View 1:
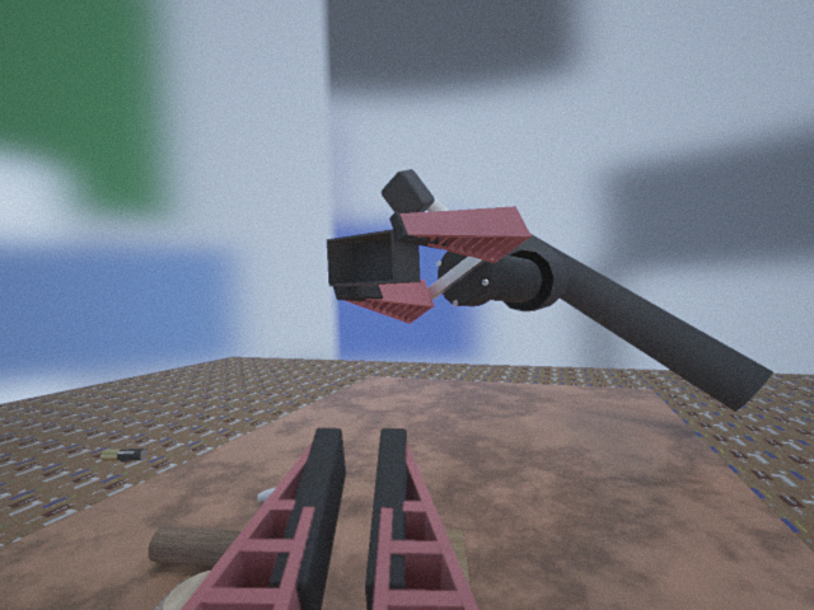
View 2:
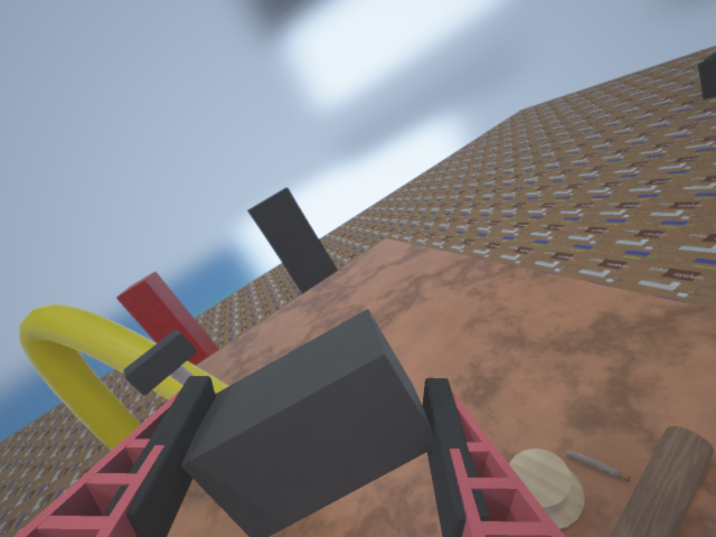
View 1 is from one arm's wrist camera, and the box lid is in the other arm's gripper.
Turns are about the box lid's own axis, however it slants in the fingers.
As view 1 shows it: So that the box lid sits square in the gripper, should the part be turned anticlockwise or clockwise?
anticlockwise
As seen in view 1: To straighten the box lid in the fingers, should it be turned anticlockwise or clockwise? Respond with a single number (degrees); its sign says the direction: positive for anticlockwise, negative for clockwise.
+29
